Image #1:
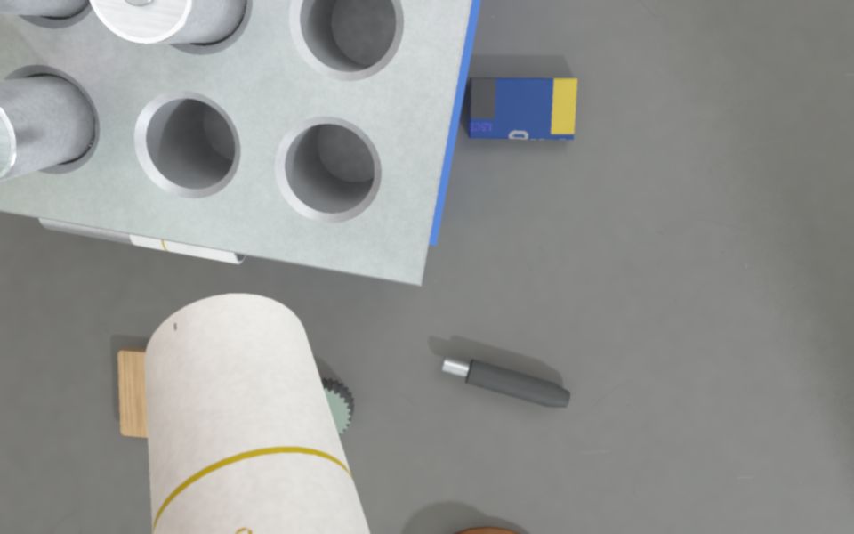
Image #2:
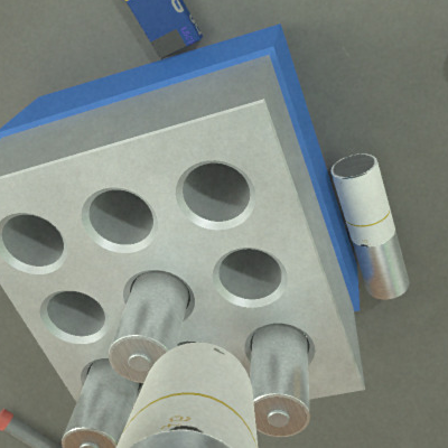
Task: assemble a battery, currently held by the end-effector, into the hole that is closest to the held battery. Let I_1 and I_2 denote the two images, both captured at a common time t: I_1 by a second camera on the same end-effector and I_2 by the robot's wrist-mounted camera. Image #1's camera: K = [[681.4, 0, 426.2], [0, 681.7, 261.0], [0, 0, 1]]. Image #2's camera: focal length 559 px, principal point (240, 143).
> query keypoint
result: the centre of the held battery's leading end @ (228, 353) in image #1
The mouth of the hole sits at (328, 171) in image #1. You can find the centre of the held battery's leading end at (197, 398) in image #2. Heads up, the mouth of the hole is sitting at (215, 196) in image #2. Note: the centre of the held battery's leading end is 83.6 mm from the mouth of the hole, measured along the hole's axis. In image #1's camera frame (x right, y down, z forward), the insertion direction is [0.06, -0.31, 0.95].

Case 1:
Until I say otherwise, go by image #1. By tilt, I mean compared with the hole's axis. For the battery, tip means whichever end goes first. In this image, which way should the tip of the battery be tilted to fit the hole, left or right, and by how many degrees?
Right, 23 degrees
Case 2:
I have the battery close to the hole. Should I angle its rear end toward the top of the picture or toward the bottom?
Top
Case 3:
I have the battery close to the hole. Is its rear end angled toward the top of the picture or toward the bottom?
Bottom
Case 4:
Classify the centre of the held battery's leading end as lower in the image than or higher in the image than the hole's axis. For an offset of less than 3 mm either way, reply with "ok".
lower
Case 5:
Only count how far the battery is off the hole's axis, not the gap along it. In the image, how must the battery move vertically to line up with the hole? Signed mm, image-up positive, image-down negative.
+8.8 mm
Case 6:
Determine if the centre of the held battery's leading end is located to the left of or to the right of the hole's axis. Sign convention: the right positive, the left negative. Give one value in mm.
+2.4
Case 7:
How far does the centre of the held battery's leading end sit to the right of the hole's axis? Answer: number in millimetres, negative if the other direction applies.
+2.4
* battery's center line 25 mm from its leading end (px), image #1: (258, 510)
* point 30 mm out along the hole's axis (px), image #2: (203, 251)
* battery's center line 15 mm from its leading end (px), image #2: (192, 434)
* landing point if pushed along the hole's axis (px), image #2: (235, 180)
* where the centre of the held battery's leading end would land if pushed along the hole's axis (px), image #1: (338, 206)
